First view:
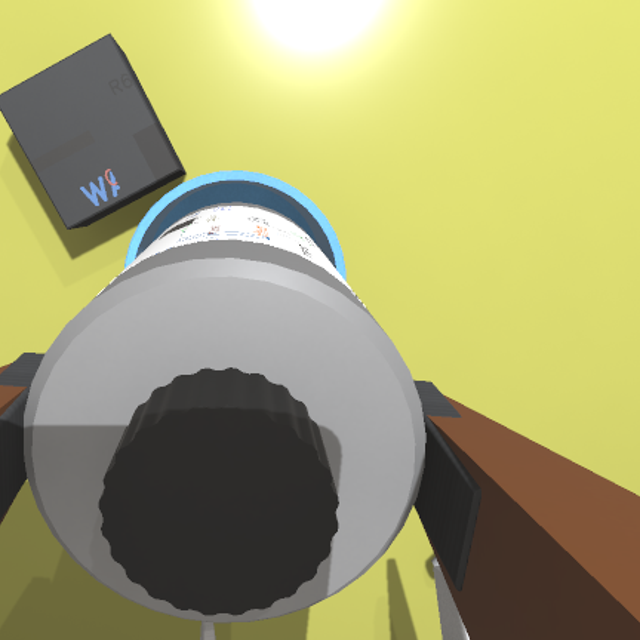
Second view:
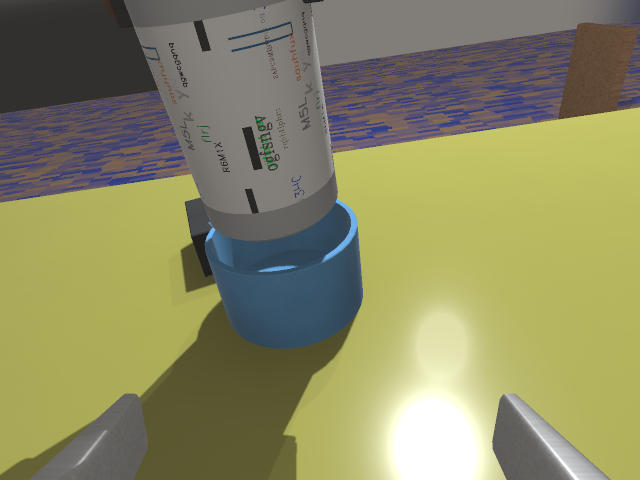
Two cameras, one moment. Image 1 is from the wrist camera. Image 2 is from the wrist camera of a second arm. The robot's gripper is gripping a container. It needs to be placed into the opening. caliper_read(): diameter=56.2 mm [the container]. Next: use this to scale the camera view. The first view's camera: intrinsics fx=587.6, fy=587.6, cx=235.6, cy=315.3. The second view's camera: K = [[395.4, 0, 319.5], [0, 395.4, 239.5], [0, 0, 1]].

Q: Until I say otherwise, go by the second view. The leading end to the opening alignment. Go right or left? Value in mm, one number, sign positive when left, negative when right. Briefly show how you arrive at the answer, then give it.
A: Leading end at [274, 204], opening at [280, 227]
Gap along the axis ≈ 13.5 mm
Pushed straight in, it lands at [279, 230]
Its miss has a component of 1.5 px left
Scale that way ≈ 2.2 px/mm
Offset = 1.5 / 2.2 = 0.7 mm
So: -0.7
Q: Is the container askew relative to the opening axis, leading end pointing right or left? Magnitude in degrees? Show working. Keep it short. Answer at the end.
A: Leading end at [274, 204]
50 mm back along its center line: [243, 87]
If it were straight, that would be at [249, 84]
The difference has a component of 6.0 px left
At about 2.76 px/mm, that's 6.0 / 2.76 = 2.2 mm
Its back end leans asin(2.2 / 50) = 3° that way, so its leading end points right
So: right, 3°
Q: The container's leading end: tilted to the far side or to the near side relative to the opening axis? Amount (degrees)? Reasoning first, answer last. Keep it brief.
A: Leading end at [274, 204]
50 mm back along its center line: [243, 87]
If it were straight, that would be at [249, 84]
The difference has a component of 1.7 px to the near side
At about 0.55 px/mm, that's 1.7 / 0.55 = 3.1 mm
Its back end leans asin(3.1 / 50) = 4° that way, so its leading end points to the far side
So: far side, 4°
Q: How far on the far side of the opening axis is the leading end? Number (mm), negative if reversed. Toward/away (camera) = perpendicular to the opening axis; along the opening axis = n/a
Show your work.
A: Leading end at [274, 204], opening at [280, 227]
Gap along the axis ≈ 13.5 mm
Pushed straight in, it lands at [279, 230]
Its miss has a component of 2.4 px to the near side
Scale that way ≈ 1.11 px/mm
Offset = 2.4 / 1.11 = 2.2 mm
So: -2.2
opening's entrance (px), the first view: [234, 285]
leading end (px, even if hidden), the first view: [235, 299]
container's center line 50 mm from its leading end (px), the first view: [230, 355]
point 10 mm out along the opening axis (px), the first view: [235, 289]
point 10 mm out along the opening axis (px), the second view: [277, 208]
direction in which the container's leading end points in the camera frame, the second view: [0.15, 0.79, 0.60]
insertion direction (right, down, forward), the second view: [0.12, 0.83, 0.55]
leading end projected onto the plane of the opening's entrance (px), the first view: [234, 292]
